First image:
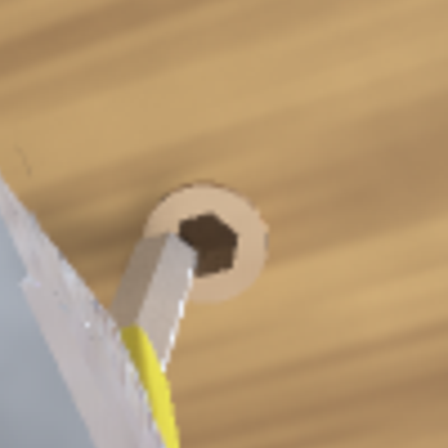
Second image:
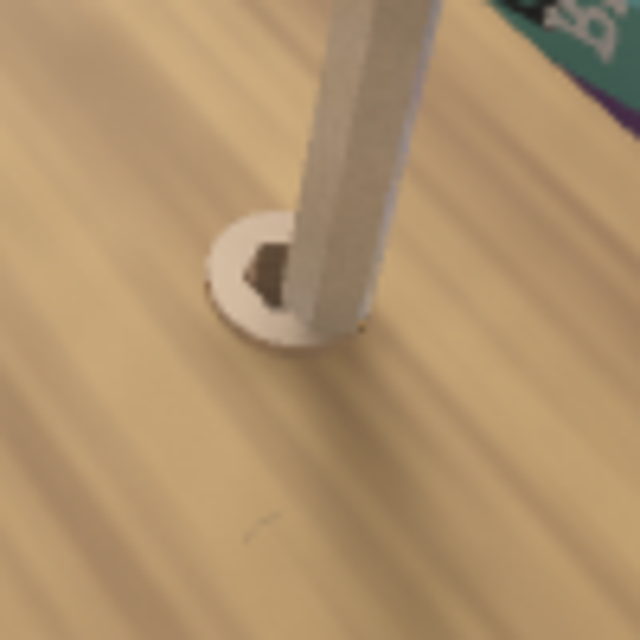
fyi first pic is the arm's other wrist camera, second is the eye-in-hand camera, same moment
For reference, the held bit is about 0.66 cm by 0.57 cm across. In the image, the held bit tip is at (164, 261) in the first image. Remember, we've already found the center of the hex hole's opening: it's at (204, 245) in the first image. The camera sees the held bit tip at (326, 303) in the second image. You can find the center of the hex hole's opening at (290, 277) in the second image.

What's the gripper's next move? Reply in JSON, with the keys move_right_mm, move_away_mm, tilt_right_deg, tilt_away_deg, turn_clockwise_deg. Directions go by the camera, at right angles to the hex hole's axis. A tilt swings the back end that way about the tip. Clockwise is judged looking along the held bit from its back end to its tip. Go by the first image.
{"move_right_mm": 3.1, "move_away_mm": -2.3, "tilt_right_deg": 0, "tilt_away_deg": 0, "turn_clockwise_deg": 0}
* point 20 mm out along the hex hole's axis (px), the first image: (182, 320)
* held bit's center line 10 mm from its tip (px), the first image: (151, 297)
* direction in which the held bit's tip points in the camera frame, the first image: [0.24, -0.31, 0.92]
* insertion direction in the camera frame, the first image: [0.24, -0.31, 0.92]
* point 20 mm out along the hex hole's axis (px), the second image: (323, 98)
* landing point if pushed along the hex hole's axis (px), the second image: (323, 316)
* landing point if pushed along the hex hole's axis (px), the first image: (166, 256)
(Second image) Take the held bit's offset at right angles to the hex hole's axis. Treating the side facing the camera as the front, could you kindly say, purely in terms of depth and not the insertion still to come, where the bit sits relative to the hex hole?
In front of it
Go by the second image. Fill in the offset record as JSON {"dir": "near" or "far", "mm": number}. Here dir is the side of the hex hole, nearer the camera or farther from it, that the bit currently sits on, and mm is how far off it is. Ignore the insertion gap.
{"dir": "near", "mm": 2.7}
